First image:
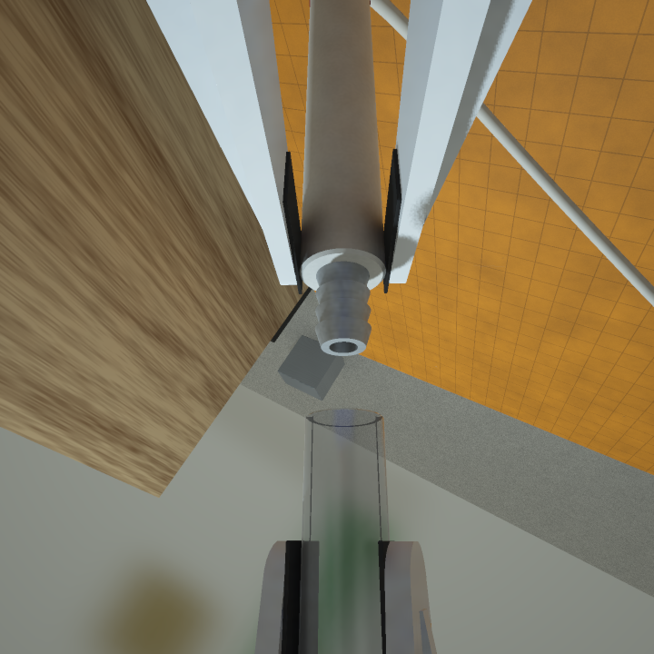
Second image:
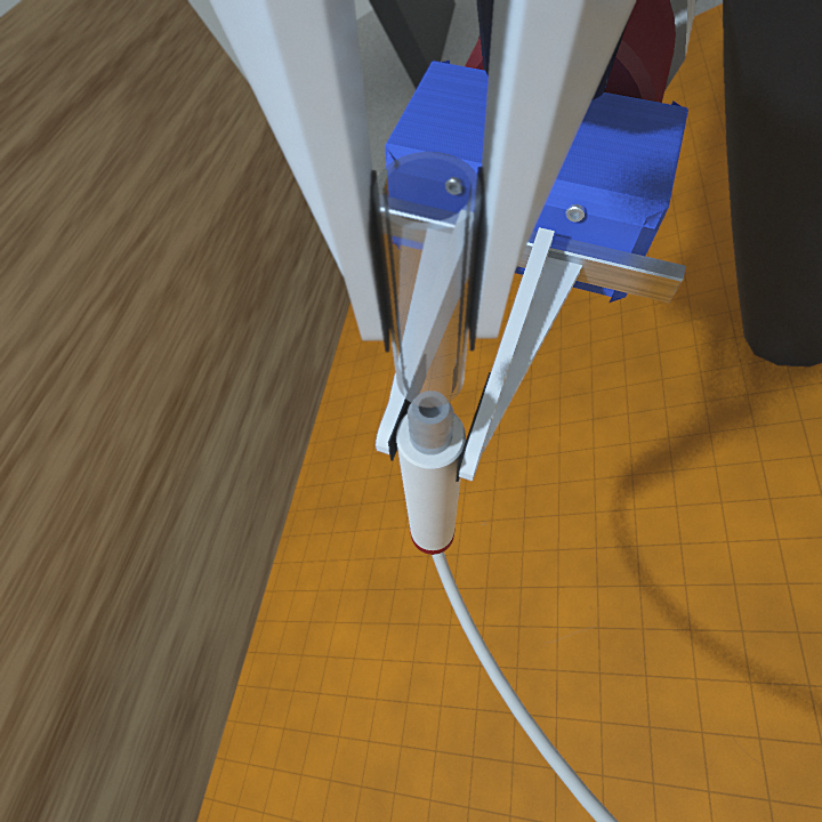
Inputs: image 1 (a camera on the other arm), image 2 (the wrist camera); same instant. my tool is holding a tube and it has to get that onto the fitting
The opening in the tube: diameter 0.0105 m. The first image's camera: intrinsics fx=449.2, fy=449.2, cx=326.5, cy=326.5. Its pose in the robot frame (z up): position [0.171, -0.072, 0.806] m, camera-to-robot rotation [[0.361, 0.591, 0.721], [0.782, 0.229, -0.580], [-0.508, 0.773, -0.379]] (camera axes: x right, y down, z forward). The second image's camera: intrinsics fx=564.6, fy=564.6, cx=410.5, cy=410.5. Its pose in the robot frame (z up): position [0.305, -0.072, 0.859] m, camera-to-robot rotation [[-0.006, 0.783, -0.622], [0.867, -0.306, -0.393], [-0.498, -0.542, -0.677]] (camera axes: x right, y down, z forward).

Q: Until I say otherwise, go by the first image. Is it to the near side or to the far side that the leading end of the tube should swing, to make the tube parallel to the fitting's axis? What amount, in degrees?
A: 0°
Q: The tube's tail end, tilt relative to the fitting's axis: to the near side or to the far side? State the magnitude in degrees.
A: 0°
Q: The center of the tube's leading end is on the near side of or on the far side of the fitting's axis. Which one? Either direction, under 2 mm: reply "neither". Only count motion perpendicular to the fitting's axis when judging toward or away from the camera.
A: neither
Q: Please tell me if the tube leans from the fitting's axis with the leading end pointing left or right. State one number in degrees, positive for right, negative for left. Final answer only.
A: 0
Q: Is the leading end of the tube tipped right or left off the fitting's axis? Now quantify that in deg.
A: 0°
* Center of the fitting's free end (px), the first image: (343,347)
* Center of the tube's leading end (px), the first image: (344,418)
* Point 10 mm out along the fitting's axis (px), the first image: (344,403)
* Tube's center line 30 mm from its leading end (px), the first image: (346,640)
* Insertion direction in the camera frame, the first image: [0.01, -0.90, 0.44]
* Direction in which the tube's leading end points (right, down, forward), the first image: [0.01, -0.90, 0.44]
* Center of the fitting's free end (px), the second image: (430,407)
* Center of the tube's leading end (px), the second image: (430,378)
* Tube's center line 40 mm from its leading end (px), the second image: (427,223)
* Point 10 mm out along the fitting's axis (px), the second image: (430,384)
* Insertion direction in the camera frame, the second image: [0.04, 0.44, 0.90]
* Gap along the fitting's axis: 12.5 mm
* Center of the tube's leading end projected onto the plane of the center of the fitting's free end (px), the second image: (430,407)
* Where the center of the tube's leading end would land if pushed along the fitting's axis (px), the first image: (343,347)
